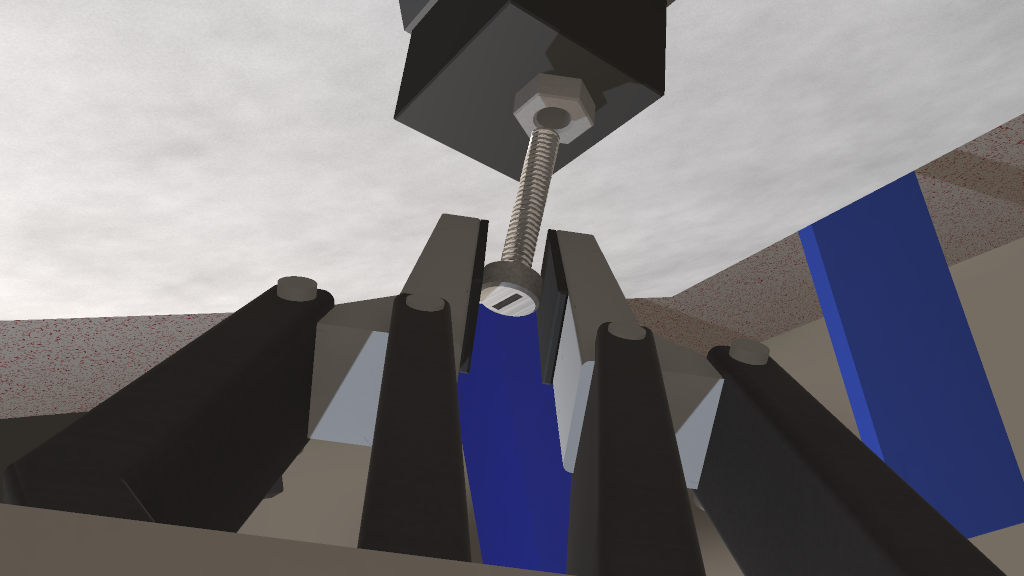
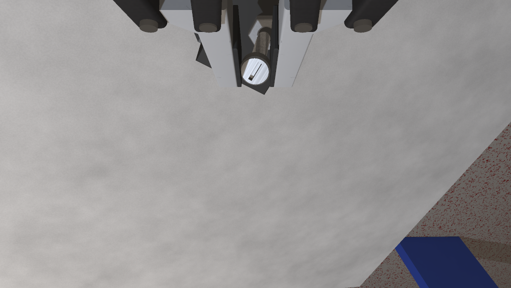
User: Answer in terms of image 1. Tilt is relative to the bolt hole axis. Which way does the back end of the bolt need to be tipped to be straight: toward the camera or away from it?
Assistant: The back end needs to be tipped away from the camera.
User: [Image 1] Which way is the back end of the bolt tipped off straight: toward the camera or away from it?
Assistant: The back end is tipped toward the camera.
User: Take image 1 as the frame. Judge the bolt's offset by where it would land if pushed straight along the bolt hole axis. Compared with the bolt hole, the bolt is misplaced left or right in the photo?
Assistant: Left
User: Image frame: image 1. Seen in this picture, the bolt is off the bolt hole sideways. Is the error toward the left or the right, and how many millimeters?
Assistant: Toward the left, 1 mm
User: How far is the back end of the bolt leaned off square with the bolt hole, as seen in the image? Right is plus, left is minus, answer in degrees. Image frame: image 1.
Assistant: -6°
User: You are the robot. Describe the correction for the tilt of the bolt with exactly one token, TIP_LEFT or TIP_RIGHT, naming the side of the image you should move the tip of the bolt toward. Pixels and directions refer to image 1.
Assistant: TIP_LEFT
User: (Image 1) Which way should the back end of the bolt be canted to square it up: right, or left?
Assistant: It should be canted right.
